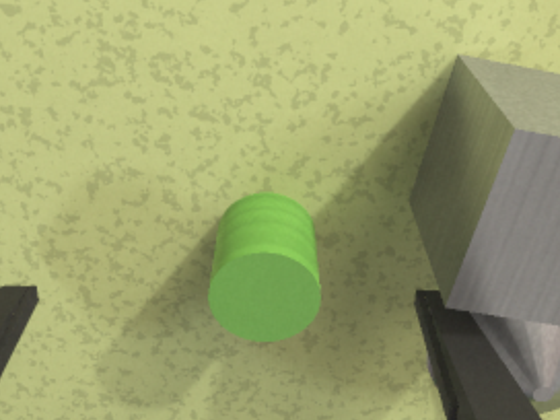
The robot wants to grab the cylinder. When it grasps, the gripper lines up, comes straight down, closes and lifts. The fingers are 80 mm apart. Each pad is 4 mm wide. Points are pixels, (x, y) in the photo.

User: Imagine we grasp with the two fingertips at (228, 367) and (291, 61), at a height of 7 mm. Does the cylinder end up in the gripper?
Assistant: Yes.
